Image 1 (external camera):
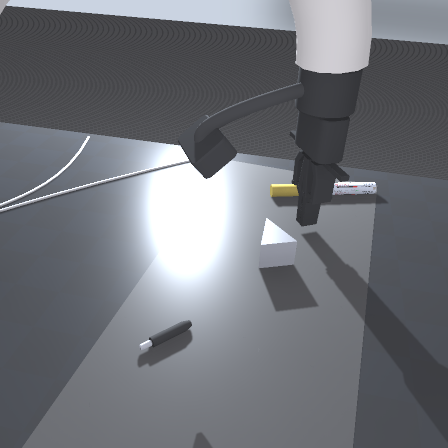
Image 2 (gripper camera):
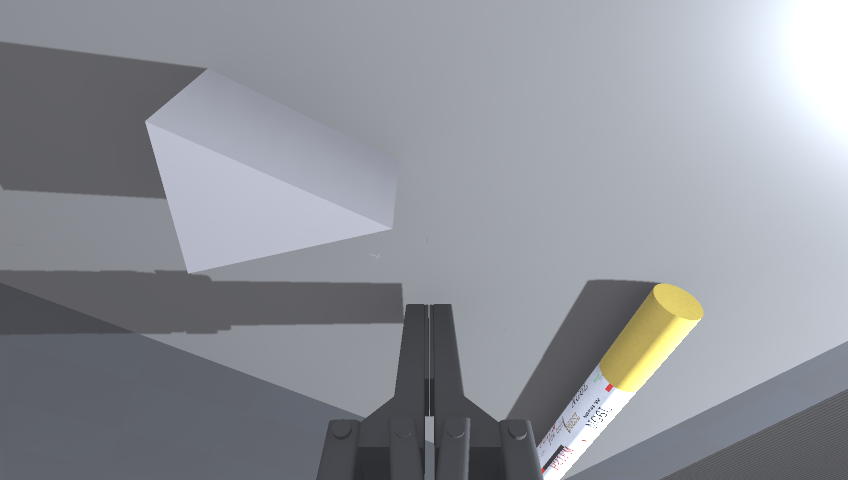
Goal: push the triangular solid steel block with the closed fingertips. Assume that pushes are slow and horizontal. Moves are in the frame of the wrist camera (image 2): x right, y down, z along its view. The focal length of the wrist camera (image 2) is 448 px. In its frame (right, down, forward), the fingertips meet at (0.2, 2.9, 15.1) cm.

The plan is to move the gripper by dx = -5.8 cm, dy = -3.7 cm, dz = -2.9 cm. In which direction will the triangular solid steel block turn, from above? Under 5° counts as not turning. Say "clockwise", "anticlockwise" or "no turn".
clockwise

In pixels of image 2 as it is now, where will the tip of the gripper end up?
(219, 208)

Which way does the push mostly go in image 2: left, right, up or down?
left

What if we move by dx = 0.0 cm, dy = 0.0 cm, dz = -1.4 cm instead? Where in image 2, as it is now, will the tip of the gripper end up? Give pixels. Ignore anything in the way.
(429, 333)
